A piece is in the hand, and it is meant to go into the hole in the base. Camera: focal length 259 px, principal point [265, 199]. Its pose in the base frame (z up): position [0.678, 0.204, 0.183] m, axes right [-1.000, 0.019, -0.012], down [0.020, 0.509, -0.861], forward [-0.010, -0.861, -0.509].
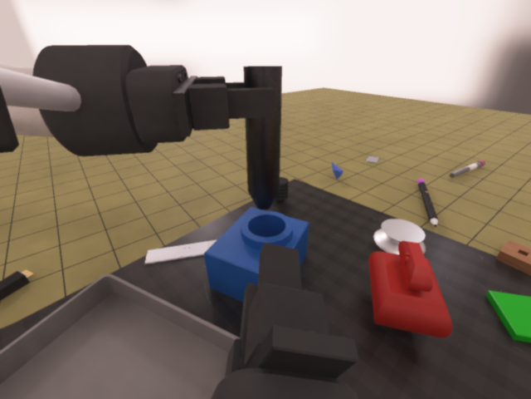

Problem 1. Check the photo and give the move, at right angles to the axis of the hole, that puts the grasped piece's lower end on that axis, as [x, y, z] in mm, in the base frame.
[-2.4, 12.5, 0.0]

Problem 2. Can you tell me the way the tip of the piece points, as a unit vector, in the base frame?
[0.01, 0.06, -1.00]

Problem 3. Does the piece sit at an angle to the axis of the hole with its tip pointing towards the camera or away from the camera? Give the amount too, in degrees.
3 degrees towards

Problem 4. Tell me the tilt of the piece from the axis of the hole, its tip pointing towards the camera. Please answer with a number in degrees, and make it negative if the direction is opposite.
+3

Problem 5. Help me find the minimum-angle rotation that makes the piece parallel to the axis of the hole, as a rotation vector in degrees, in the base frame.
[-3, 1, 0]

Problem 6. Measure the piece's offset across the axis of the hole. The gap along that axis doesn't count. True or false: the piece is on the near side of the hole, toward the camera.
False

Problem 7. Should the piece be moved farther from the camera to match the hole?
No

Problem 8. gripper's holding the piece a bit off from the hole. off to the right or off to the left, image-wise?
to the left

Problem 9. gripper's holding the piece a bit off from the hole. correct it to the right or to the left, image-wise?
to the right

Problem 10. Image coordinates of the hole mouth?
[266, 225]

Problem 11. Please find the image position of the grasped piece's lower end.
[263, 206]

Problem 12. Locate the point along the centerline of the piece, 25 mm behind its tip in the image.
[263, 180]

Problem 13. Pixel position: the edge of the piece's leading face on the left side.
[256, 206]

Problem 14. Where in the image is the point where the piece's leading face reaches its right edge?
[270, 206]

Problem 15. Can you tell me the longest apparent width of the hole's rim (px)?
38

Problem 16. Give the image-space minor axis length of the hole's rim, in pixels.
23

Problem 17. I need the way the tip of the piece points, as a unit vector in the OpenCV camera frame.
[0.00, 0.89, 0.46]

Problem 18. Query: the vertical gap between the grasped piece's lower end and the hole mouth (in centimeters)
1.12

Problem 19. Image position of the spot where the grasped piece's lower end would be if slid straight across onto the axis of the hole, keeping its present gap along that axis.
[266, 214]

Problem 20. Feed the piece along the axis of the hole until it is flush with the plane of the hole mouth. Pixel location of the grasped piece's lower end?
[263, 216]
